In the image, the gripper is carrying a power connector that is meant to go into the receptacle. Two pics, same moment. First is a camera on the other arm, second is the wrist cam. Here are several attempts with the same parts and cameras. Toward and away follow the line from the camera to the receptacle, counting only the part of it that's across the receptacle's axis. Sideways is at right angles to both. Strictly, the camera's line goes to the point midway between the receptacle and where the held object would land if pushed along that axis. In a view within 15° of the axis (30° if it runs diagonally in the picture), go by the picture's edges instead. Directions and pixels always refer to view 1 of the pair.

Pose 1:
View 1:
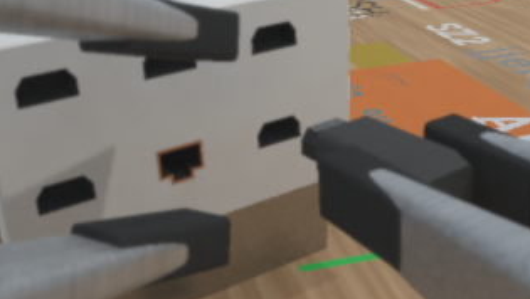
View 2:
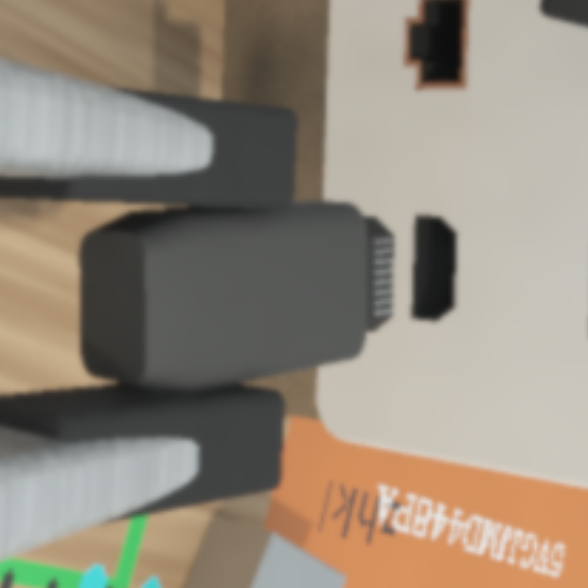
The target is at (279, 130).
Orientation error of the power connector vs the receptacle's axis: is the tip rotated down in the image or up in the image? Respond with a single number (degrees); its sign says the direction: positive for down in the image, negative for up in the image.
2
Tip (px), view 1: (322, 134)
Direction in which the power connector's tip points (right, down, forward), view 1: [-0.54, -0.26, 0.80]

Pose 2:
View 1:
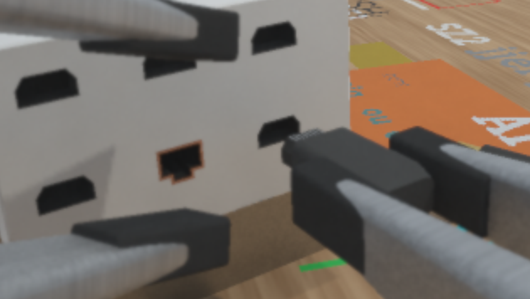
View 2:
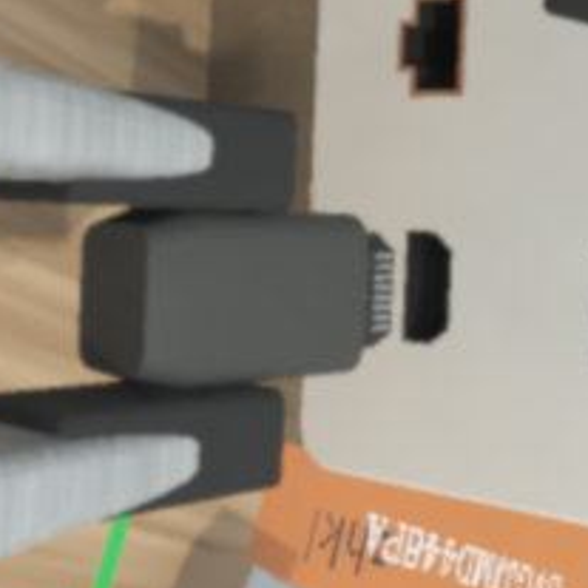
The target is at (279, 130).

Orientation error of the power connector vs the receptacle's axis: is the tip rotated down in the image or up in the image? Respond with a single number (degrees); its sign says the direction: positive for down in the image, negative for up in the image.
0
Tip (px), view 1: (302, 143)
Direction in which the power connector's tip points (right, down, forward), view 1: [-0.50, -0.26, 0.83]

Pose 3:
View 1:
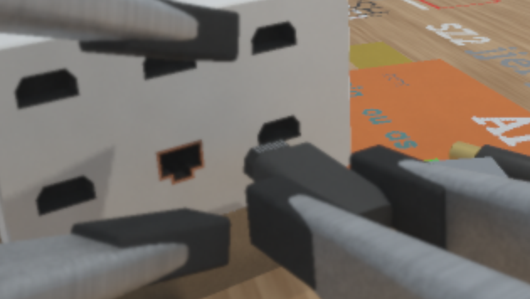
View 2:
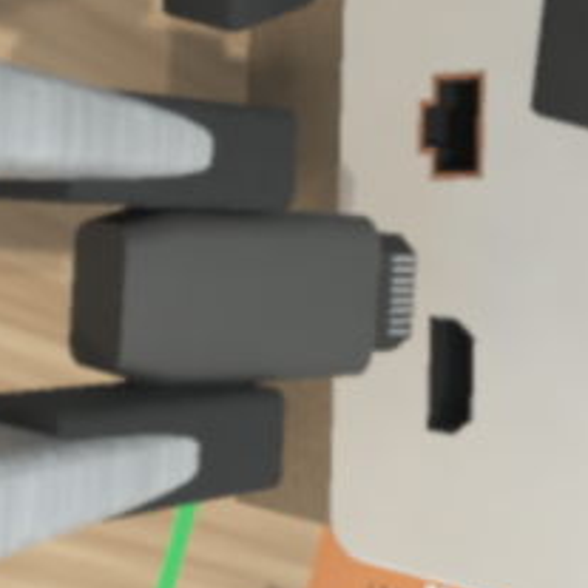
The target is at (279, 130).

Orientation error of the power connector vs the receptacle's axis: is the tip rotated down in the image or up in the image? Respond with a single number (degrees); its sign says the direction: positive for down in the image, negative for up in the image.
-3
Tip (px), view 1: (265, 154)
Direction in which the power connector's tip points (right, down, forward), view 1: [-0.50, -0.33, 0.80]

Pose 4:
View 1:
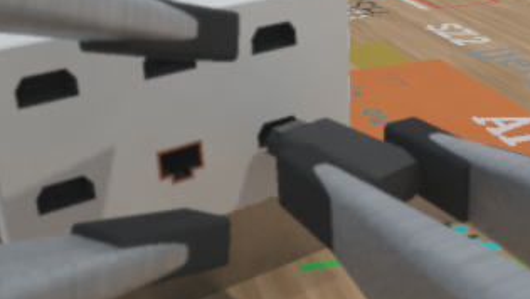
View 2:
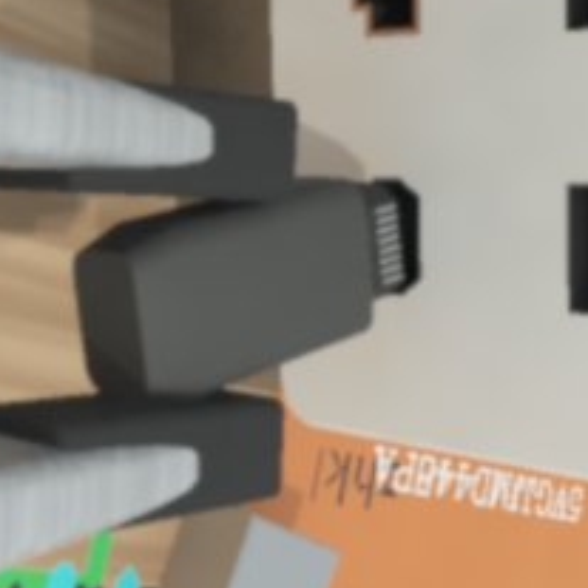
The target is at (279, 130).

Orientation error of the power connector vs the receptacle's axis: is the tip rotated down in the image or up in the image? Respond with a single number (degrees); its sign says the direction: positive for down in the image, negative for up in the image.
3
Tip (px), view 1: (285, 134)
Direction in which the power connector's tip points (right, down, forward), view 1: [-0.59, -0.26, 0.76]

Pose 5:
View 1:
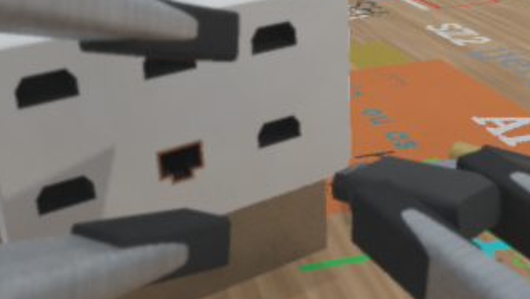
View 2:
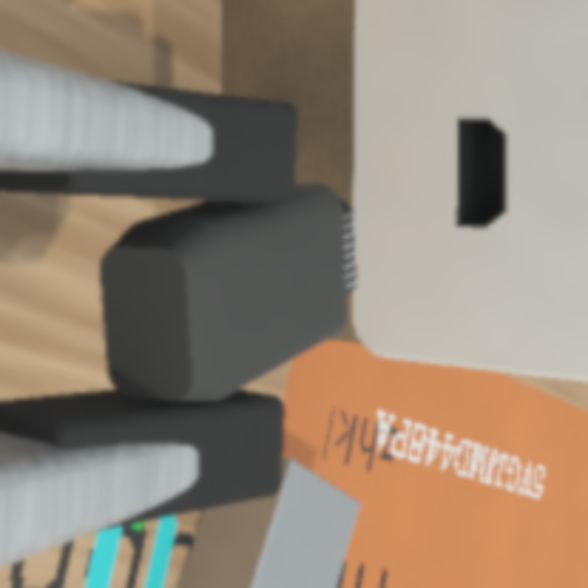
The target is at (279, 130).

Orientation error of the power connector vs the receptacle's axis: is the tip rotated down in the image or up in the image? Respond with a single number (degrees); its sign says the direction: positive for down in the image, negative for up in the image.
11
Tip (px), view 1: (349, 178)
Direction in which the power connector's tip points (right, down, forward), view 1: [-0.57, -0.08, 0.82]

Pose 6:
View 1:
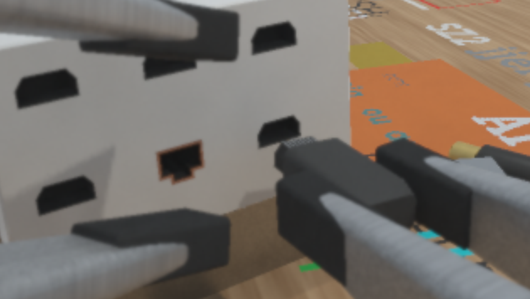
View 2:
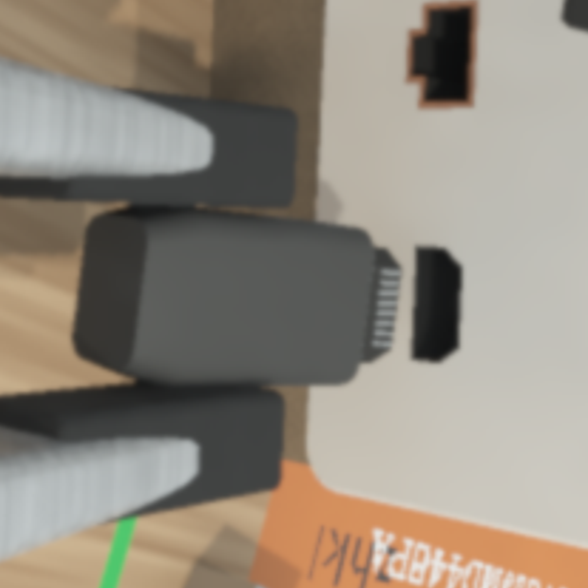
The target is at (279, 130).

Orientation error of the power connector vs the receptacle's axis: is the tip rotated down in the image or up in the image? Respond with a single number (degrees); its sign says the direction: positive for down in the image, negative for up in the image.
-4
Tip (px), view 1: (295, 150)
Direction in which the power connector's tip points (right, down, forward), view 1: [-0.45, -0.31, 0.84]
